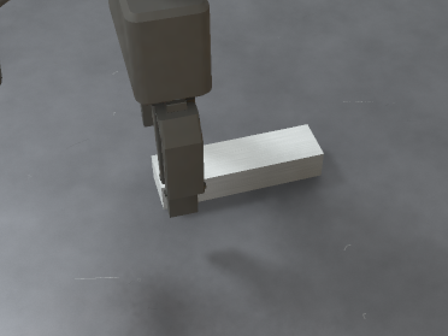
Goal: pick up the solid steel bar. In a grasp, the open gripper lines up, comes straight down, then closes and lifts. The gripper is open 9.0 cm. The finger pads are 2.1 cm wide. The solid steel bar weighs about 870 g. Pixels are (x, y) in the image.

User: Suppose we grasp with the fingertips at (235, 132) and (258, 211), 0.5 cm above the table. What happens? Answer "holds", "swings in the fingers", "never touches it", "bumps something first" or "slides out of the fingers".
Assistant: holds
